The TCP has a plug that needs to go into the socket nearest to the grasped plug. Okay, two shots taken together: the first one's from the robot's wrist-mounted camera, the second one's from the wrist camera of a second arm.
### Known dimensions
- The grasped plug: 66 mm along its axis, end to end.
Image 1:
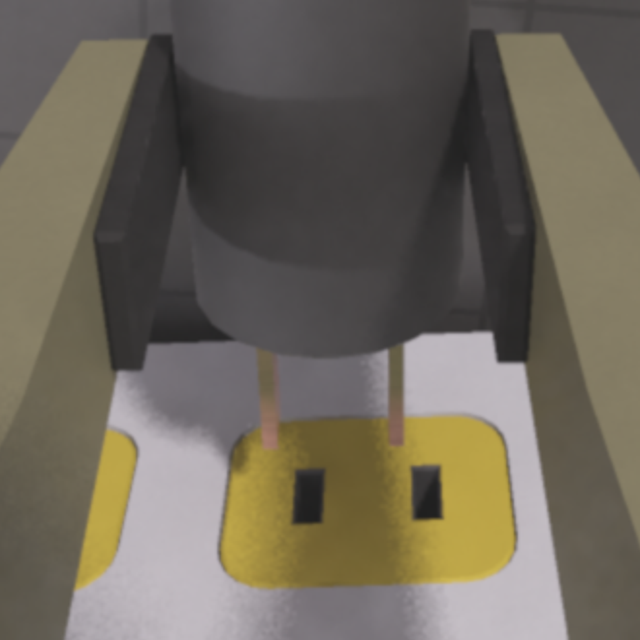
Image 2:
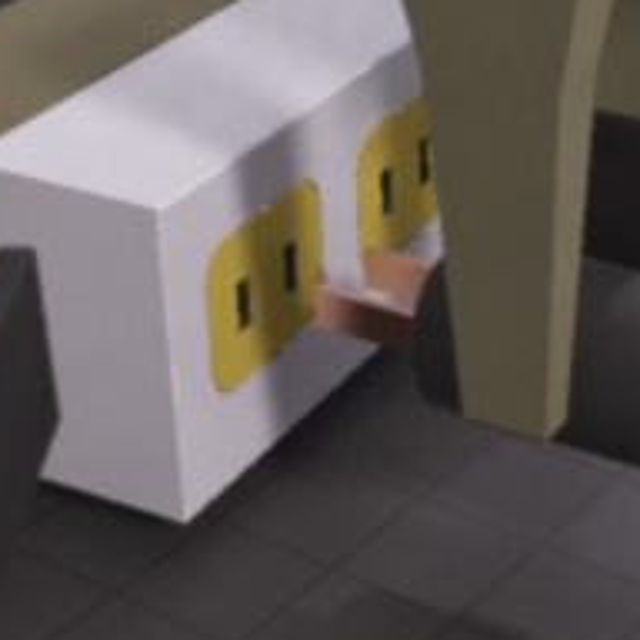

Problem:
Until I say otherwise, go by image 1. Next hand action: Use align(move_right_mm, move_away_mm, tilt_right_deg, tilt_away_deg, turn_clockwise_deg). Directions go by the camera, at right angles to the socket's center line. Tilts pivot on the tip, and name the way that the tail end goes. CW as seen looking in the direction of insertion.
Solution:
align(3.0, 1.2, -2, 0, 1)
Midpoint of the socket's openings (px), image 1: [367, 493]
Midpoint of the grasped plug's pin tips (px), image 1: [334, 428]
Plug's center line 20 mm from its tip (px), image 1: [329, 270]
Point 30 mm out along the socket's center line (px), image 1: [352, 266]
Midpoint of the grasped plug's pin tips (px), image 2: [340, 284]
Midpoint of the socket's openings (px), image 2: [267, 285]
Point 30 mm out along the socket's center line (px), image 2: [449, 333]
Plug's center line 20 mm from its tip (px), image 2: [460, 318]
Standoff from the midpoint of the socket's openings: 10.7 mm
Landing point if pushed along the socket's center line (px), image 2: [277, 268]
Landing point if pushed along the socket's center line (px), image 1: [340, 504]
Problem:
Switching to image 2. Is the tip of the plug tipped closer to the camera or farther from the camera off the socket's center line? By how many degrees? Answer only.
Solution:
1.7° farther
